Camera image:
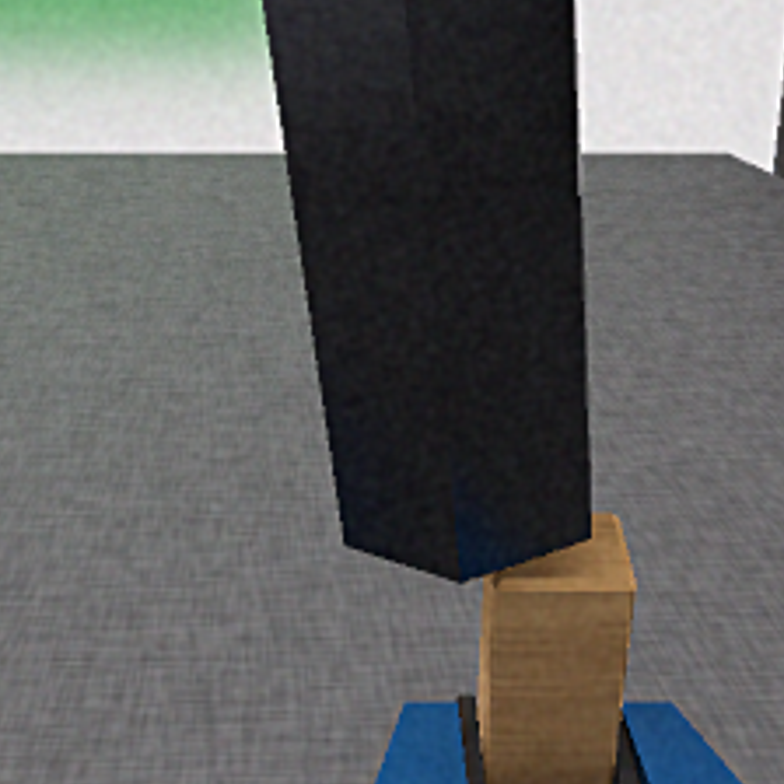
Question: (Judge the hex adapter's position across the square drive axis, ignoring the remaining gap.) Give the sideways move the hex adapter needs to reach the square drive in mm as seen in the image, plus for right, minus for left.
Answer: +6.2 mm
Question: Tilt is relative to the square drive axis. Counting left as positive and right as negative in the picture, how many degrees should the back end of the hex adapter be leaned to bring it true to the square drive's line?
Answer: -6.2°
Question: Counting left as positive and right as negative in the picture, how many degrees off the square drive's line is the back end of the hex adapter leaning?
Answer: 6.2°
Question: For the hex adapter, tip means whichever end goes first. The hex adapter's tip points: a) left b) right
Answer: b
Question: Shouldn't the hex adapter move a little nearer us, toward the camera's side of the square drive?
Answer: Yes
